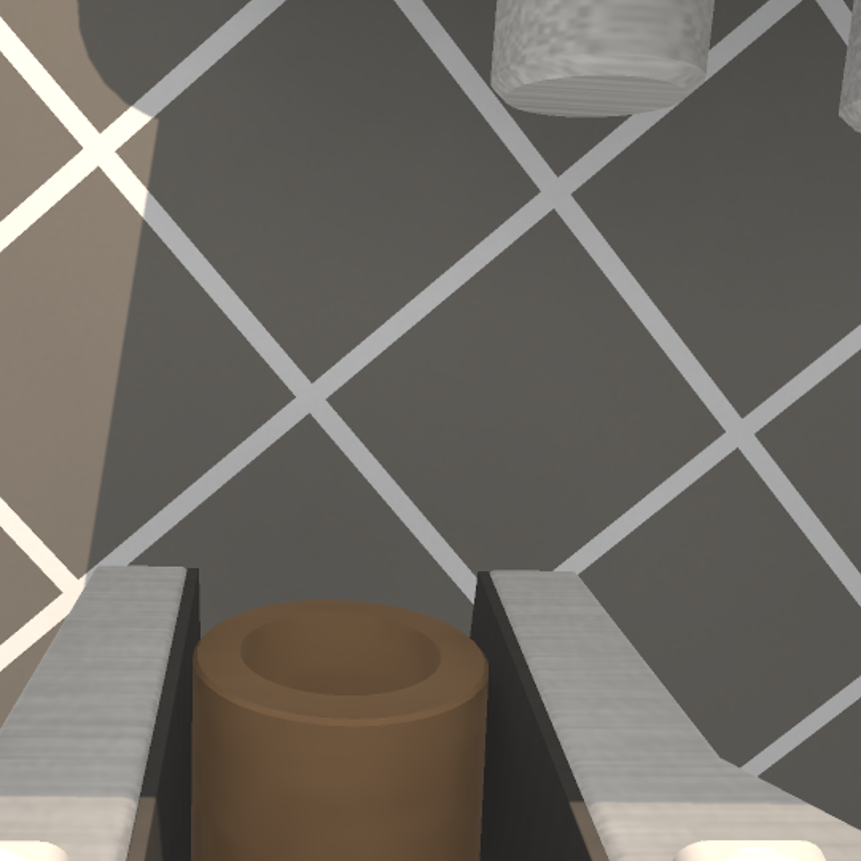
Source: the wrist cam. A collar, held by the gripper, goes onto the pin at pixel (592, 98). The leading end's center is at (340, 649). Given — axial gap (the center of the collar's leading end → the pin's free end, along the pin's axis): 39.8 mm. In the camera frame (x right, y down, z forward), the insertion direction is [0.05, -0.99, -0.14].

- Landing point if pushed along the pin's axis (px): (375, 78)
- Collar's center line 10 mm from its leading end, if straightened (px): (332, 776)
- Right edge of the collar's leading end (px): (489, 664)

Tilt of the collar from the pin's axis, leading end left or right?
Left

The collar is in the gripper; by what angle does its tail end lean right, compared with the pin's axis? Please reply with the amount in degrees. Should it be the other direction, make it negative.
2
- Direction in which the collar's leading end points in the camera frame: [0.02, -0.99, -0.10]

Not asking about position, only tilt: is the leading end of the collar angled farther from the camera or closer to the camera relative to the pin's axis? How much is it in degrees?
2 deg farther

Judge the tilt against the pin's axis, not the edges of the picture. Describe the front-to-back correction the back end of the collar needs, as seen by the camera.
Leaning away from the camera

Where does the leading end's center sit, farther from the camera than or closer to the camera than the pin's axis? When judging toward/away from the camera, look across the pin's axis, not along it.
Closer

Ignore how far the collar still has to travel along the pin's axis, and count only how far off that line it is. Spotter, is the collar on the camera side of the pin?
Yes

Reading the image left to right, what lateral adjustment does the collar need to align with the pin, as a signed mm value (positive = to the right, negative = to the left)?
+14.5 mm
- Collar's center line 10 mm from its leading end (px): (336, 779)
